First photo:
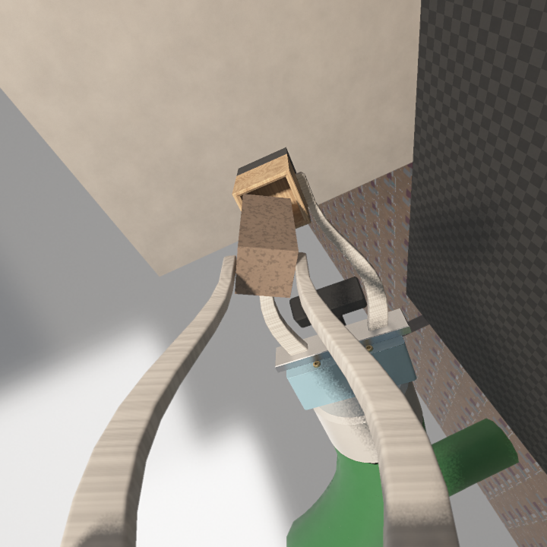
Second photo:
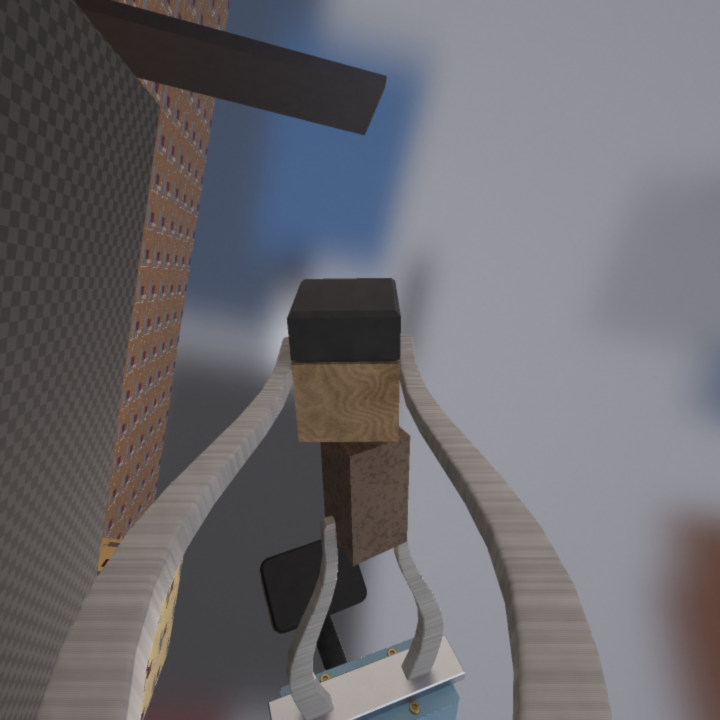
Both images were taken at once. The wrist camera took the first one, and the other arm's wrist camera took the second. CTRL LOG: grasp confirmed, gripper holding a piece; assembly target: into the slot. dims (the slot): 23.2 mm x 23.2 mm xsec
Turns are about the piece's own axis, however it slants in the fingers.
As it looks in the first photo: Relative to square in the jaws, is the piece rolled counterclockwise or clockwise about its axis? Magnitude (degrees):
Clockwise, 9.6 deg
